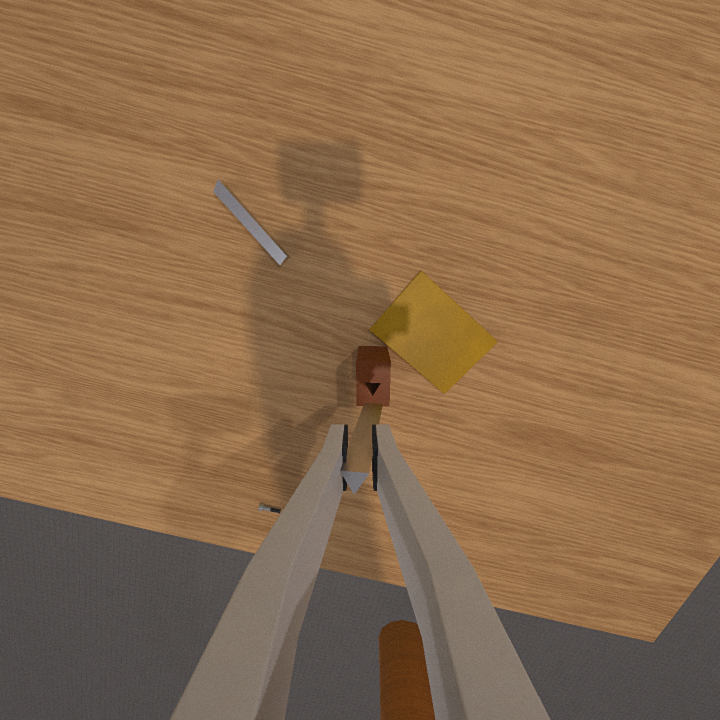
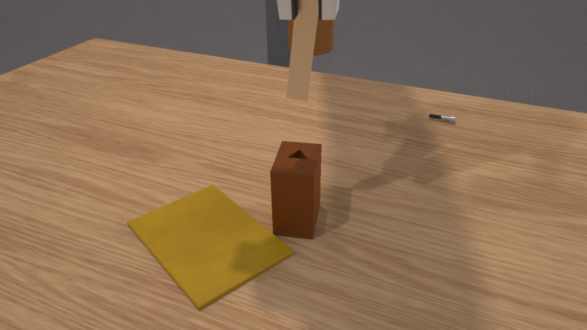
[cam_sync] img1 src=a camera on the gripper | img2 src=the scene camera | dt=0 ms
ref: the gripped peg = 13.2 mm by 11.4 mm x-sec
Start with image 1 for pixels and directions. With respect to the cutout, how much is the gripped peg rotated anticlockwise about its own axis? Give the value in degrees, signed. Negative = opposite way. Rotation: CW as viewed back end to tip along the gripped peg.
0
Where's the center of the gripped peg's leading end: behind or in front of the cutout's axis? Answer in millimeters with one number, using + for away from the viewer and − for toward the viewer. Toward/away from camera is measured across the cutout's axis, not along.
-1
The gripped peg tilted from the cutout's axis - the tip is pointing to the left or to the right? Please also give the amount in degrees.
7 degrees right
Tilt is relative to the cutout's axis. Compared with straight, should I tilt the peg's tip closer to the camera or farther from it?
Closer to the camera.
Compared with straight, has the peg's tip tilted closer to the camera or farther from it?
Farther from the camera.
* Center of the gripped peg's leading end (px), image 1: [373, 408]
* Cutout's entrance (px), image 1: [372, 387]
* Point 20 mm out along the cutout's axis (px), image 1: [373, 396]
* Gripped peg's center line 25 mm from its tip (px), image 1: [369, 424]
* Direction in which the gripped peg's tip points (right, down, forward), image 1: [0.15, -0.22, 0.96]
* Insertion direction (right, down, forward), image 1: [0.03, -0.27, 0.96]
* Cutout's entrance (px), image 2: [298, 155]
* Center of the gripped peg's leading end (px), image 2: [297, 96]
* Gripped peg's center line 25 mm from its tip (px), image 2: [302, 59]
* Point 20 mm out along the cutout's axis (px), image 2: [298, 129]
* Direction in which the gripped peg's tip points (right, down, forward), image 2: [-0.10, 0.80, 0.59]
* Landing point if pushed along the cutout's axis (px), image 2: [298, 155]
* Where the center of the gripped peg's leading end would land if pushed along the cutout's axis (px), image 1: [372, 386]
